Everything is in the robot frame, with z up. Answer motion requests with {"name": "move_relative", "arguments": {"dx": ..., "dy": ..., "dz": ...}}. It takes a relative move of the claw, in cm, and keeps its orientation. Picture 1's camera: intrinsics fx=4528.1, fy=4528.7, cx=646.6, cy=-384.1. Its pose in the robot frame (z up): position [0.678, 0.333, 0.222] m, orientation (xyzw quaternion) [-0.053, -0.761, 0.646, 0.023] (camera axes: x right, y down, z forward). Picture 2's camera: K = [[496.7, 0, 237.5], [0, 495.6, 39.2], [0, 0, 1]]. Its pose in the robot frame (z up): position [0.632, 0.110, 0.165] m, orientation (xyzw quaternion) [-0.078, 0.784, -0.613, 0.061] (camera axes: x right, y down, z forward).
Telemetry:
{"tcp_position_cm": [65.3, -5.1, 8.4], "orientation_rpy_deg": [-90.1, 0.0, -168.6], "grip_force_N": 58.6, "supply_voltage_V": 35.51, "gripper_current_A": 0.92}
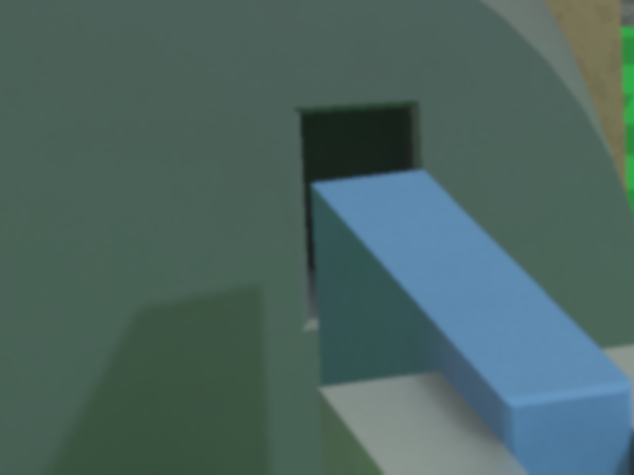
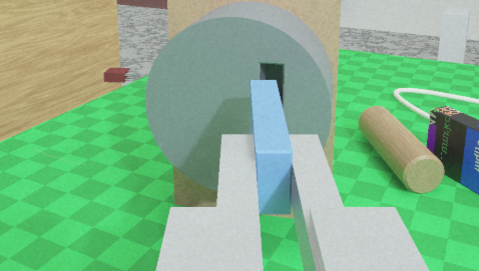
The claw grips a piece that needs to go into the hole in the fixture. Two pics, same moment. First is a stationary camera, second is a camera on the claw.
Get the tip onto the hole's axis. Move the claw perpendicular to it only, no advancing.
{"name": "move_relative", "arguments": {"dx": 0.0, "dy": 0.0, "dz": -0.1}}
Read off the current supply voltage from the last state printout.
35.51 V
